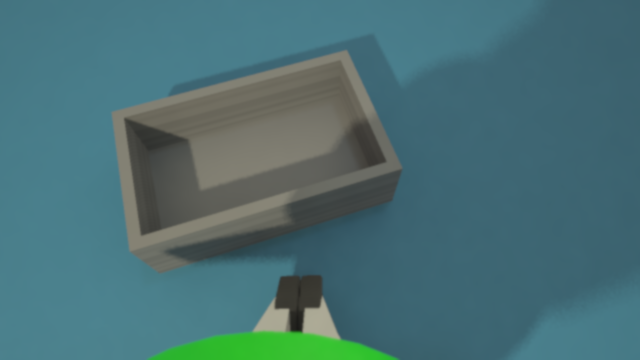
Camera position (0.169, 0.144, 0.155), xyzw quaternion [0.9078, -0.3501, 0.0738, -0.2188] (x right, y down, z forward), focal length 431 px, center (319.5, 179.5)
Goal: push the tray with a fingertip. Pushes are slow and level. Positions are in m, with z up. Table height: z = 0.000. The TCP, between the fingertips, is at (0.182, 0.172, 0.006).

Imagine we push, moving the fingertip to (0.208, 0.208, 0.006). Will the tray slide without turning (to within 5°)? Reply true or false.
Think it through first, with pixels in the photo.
The push goes from (301, 297) to (292, 183).
In the photo, it goes mostly up.
The center of mass is at (257, 162). Projected to the push's height, it's at (259, 167).
The push's line passes right of the center of mass.
Pushing up, right of the center of mass, turns it counterclockwise.
Answer: false
